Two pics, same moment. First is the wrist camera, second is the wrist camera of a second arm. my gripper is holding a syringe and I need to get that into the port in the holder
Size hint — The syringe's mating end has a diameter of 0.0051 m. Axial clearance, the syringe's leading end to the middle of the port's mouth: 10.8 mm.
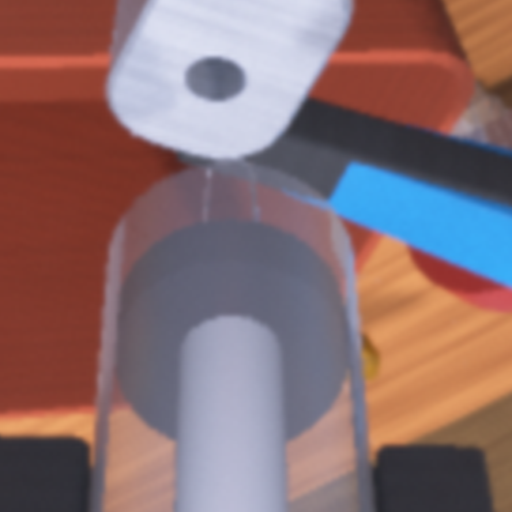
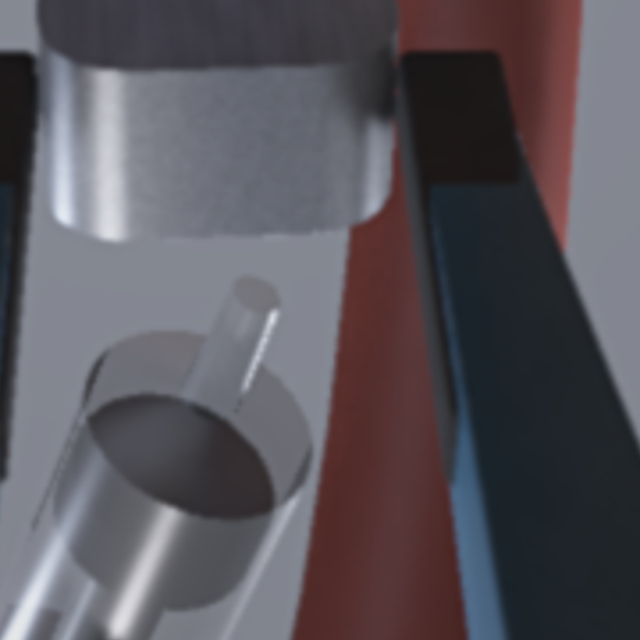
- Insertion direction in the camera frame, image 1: [0.07, -0.73, 0.68]
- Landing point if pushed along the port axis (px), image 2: (258, 188)
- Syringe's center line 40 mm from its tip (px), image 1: (231, 452)
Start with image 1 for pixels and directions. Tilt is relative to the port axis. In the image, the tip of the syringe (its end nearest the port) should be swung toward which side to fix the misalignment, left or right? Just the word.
right
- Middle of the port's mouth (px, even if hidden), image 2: (251, 170)
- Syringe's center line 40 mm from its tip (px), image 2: (115, 607)
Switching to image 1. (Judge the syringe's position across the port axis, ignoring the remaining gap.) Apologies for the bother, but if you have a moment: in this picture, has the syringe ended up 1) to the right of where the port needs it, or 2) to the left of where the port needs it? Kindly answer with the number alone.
1
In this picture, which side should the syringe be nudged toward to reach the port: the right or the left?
It should be nudged toward the left.
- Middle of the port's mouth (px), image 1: (215, 79)
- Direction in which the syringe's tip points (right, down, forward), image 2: [0.30, -0.81, -0.51]
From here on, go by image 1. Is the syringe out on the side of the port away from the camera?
Yes
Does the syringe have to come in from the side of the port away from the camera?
Yes
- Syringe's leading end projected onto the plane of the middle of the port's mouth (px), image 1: (236, 88)
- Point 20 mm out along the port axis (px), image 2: (247, 361)
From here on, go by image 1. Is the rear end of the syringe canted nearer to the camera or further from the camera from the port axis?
Nearer
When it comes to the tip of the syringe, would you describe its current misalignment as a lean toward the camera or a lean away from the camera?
Away
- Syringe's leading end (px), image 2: (256, 294)
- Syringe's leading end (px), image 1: (230, 176)
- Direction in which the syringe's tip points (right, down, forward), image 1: [0.02, -0.50, 0.87]
